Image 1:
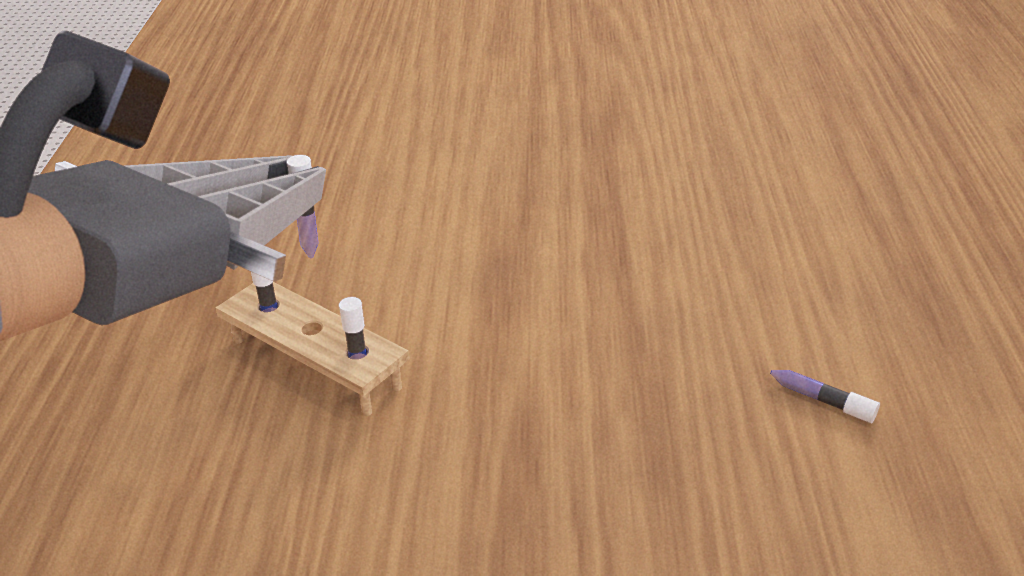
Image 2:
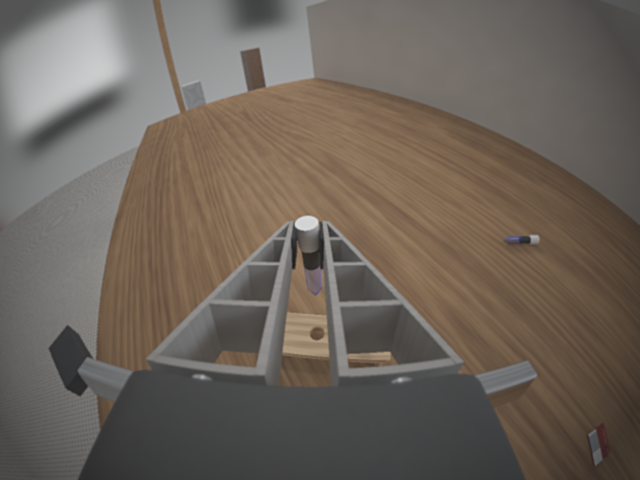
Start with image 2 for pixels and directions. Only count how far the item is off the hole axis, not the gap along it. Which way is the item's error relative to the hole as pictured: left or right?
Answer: Right
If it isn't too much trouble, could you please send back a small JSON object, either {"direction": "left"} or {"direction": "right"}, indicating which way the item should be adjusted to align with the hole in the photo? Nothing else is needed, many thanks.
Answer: {"direction": "left"}
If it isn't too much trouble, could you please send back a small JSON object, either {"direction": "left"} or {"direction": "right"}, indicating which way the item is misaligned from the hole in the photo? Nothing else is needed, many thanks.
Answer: {"direction": "right"}
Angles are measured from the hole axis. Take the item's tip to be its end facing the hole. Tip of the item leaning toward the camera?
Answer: Yes
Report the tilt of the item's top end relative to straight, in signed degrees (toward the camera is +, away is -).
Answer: -2°
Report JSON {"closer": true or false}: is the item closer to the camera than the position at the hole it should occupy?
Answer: {"closer": false}
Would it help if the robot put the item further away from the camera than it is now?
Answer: No
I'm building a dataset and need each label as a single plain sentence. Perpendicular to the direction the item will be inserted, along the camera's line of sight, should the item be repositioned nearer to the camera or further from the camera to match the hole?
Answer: It should be repositioned nearer to the camera.
